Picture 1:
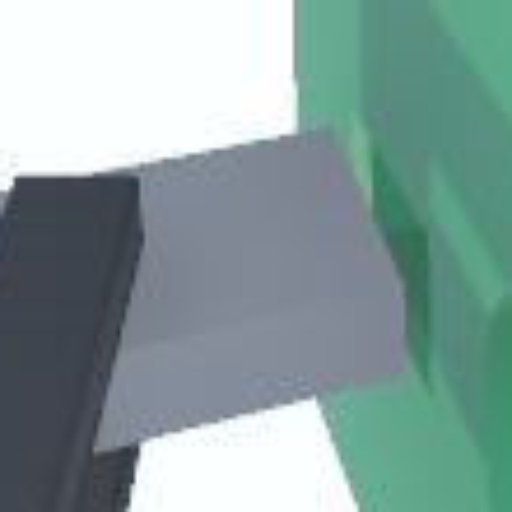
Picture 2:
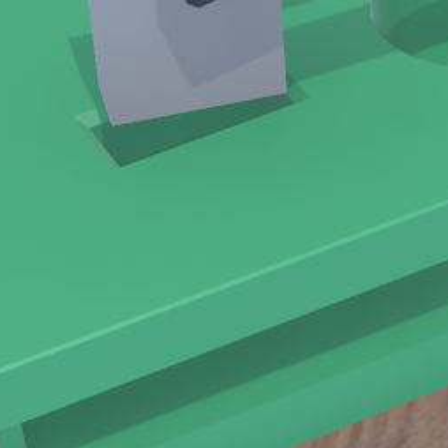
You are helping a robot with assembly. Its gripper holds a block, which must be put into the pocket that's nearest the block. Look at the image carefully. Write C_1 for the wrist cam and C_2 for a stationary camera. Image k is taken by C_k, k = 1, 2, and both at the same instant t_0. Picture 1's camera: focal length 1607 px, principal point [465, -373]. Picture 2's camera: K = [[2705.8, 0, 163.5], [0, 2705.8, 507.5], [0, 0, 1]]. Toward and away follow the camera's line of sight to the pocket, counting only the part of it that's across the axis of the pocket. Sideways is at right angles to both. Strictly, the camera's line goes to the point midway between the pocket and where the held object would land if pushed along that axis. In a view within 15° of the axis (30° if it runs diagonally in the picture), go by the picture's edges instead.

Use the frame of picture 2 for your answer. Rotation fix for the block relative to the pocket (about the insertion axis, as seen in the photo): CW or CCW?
CCW
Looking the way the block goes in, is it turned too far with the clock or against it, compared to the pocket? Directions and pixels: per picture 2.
With it
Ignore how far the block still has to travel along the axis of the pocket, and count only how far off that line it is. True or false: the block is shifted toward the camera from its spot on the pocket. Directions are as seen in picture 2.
False
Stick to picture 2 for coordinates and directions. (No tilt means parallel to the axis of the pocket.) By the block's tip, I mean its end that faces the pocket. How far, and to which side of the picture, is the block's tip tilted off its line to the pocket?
2.7° to the left
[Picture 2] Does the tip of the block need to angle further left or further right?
Further right
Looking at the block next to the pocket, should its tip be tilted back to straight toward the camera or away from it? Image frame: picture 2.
Its tip should be tilted back toward the camera.
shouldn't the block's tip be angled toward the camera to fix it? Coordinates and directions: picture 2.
yes
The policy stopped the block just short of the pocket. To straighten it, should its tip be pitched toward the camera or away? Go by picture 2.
Its tip should be pitched toward the camera.
